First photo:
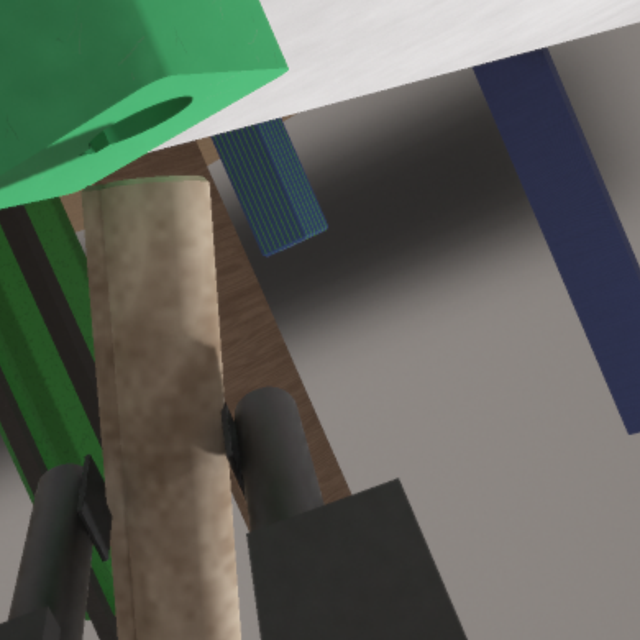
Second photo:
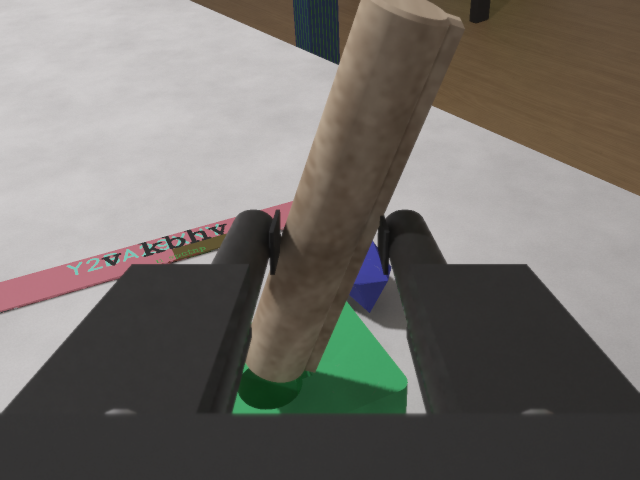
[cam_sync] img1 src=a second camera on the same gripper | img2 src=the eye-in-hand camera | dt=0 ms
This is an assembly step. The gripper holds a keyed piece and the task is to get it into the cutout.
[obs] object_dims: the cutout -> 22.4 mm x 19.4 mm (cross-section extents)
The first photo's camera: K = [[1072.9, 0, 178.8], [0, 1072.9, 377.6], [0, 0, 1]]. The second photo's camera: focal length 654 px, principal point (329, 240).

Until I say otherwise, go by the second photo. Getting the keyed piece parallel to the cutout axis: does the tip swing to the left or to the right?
Right

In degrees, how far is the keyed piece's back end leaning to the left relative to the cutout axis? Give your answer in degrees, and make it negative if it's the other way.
-20

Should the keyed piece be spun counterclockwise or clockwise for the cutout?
Counterclockwise

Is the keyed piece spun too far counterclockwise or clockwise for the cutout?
Clockwise

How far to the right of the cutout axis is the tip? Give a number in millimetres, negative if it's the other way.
2.0

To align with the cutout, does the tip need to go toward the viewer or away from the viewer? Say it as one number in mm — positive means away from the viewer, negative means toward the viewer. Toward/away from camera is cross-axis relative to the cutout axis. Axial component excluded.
0.0
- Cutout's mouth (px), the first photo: (140, 122)
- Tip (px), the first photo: (154, 180)
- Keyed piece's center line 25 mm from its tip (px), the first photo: (165, 327)
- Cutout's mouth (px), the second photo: (269, 383)
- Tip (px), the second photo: (273, 359)
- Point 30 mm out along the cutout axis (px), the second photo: (259, 308)
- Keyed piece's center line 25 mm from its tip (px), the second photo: (297, 296)
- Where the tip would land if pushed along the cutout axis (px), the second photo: (276, 382)
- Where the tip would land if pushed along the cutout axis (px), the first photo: (130, 127)
